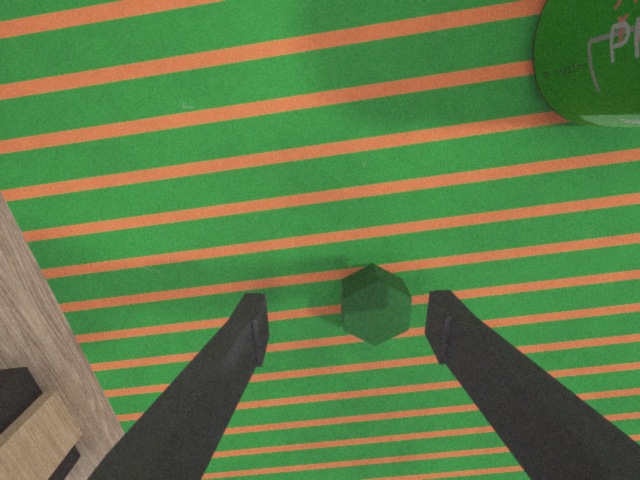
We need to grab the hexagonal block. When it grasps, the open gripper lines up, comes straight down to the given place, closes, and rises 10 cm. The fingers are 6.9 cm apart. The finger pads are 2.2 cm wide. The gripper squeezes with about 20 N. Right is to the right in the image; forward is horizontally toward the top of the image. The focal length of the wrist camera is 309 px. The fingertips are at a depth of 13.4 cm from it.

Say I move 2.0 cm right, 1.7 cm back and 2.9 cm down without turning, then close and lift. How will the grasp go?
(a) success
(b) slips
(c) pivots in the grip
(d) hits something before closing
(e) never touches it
a

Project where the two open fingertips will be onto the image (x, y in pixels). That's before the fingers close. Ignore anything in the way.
(315, 309) and (442, 307)

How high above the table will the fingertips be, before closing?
1.4 cm

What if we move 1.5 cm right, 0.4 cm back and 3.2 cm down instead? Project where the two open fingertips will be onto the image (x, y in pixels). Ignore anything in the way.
(304, 286) and (433, 284)
